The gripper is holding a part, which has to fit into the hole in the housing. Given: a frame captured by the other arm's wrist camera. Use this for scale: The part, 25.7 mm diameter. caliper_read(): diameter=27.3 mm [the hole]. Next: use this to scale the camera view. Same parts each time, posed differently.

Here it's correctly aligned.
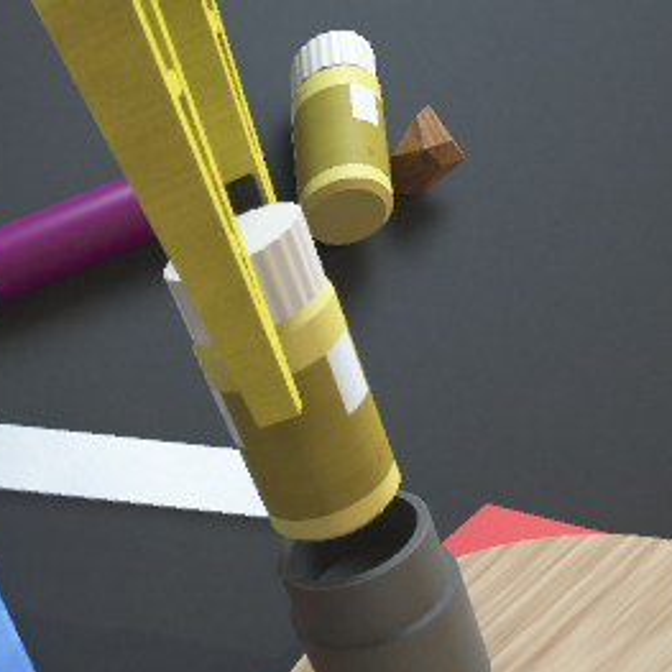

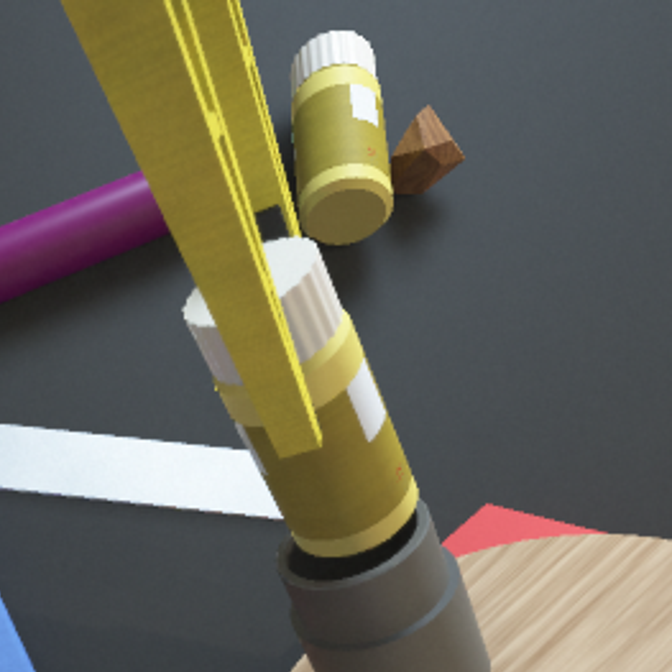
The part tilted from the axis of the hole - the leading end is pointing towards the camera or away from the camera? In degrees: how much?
away, 5°

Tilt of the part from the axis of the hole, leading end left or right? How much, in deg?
right, 2°

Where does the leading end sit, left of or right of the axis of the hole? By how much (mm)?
right, 2.6 mm

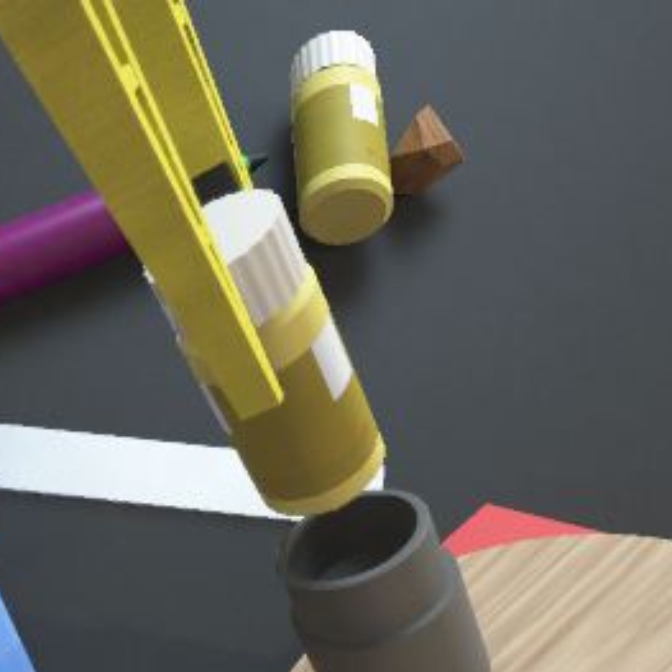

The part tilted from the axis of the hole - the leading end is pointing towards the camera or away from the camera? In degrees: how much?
away, 9°

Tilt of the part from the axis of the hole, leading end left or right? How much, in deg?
right, 2°

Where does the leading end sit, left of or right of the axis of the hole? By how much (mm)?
left, 0.3 mm

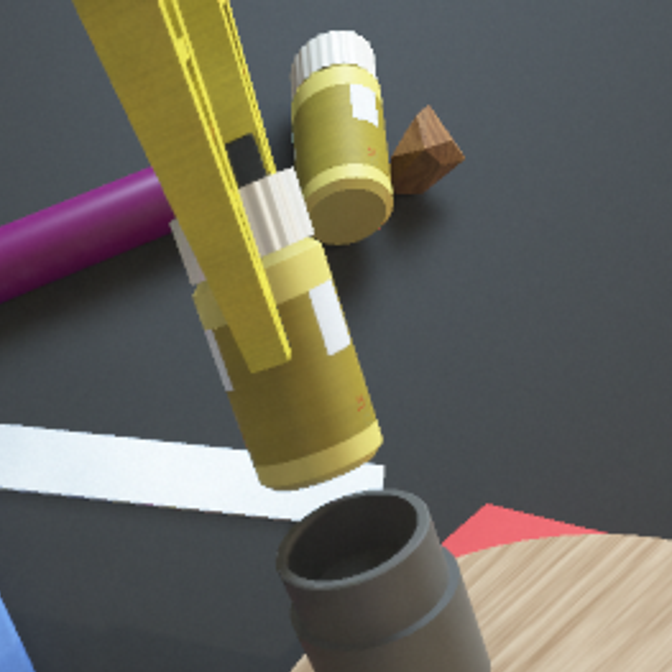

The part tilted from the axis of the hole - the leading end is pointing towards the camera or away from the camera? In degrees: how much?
towards, 16°

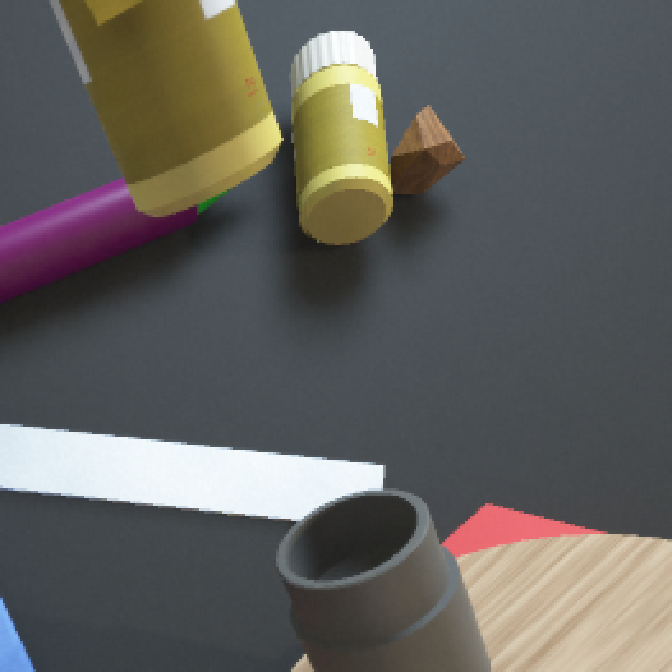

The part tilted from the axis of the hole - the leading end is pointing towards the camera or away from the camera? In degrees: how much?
towards, 5°

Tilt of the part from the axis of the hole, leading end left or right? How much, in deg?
left, 1°

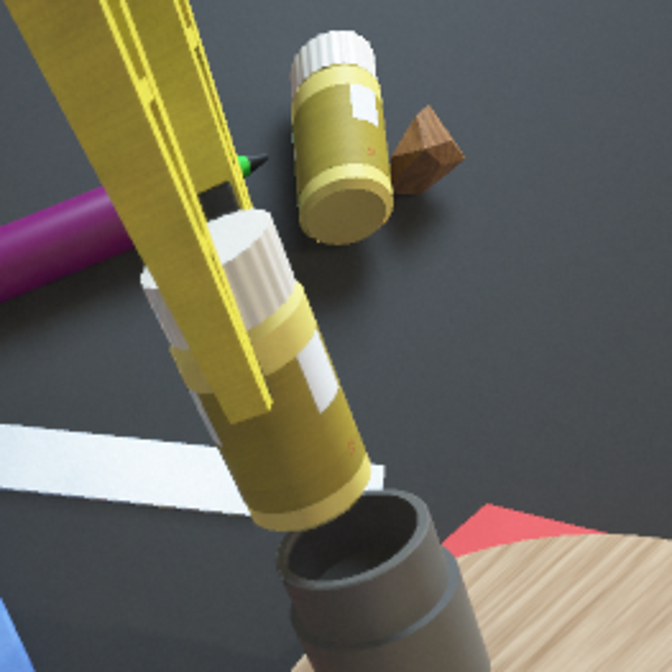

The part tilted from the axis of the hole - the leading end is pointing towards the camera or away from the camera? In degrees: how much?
away, 2°

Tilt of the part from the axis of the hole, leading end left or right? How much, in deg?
right, 1°

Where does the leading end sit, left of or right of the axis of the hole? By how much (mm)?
left, 3.7 mm

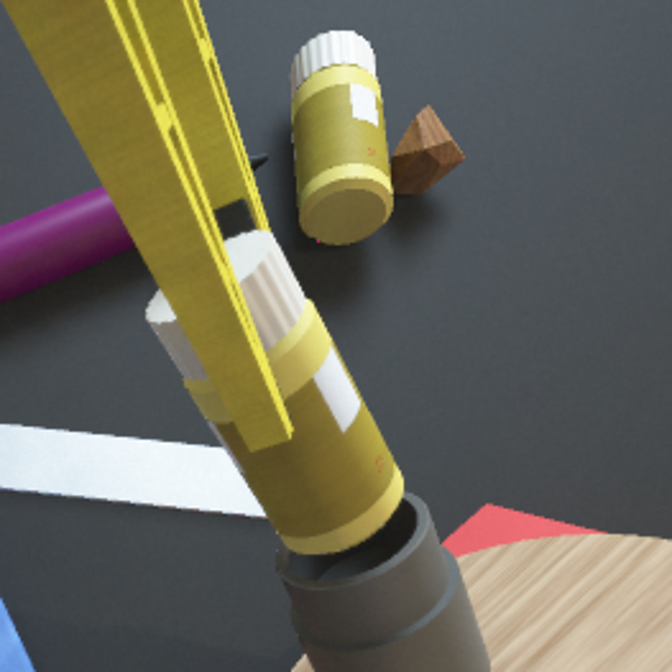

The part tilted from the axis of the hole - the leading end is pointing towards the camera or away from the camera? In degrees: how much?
away, 2°

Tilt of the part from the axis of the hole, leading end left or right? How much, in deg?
right, 6°

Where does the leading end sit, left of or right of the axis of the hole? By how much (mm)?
right, 0.7 mm

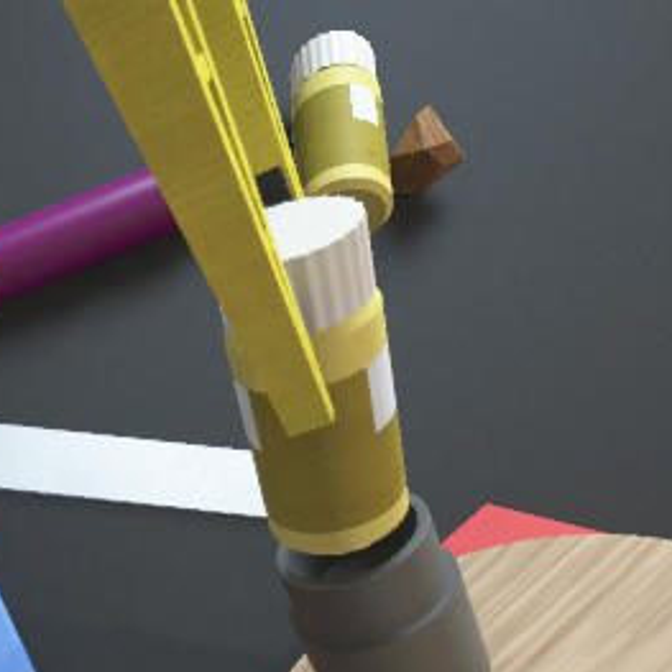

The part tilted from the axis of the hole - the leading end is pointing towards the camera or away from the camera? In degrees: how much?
away, 4°

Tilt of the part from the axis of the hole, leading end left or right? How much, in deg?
left, 9°
